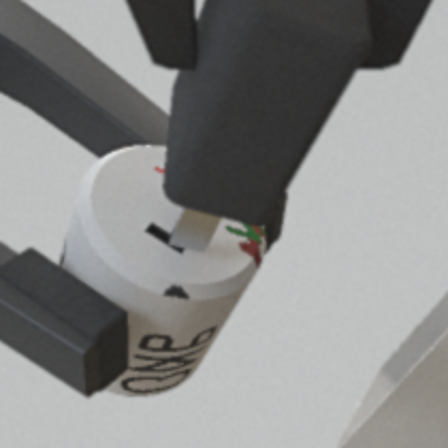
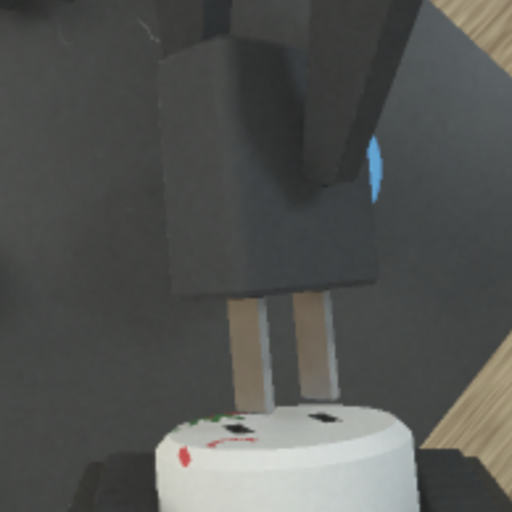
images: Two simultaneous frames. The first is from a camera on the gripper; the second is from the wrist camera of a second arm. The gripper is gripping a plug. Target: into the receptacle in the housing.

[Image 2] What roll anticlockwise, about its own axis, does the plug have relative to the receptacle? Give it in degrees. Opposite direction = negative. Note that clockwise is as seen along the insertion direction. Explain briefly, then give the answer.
Across its leading end, its midline runs from x=251, y=414 to x=323, y=398
Matched to the receptacle, that would run from x=240, y=412 to x=335, y=400
So it's rolled about 24° anticlockwise
Answer: 24
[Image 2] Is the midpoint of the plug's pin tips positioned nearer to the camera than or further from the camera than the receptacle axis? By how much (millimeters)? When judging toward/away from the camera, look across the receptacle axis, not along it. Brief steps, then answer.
Image 2: leading end at x=288, y=406, receptacle at x=281, y=423
Image 1: leading end at x=188, y=218, receptacle at x=182, y=216
Let g be the gap along the axis, d the offset away from image 2's camera, and s the offset to the right in image 2
s ≈ 1.2 mm
In image 2 it looks 2.3 mm out along the axis: 0.98 g + 0.17 d = 2.3
In image 1 it looks 1.0 mm across the axis (right is positive): 0.88 d - 0.47 s = 1.0
Solving: g = 2.0 mm, d = 1.8 mm
Answer: further, 1.8 mm
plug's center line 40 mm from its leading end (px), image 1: x=275, y=29
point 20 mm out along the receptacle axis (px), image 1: x=219, y=135
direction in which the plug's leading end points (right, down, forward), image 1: [-0.34, 0.50, 0.80]
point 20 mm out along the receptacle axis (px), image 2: x=269, y=279
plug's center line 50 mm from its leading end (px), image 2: x=259, y=60
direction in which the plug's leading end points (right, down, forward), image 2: [0.08, 0.99, -0.10]
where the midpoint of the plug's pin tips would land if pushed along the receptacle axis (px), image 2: x=290, y=420
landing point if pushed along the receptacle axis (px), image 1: x=184, y=226
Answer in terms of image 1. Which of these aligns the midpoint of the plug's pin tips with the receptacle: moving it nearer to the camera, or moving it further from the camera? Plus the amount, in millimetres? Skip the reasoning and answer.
further, 1.9 mm
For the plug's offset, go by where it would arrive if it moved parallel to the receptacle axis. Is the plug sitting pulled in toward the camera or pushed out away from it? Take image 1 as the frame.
Pulled in toward the camera, 1.9 mm.
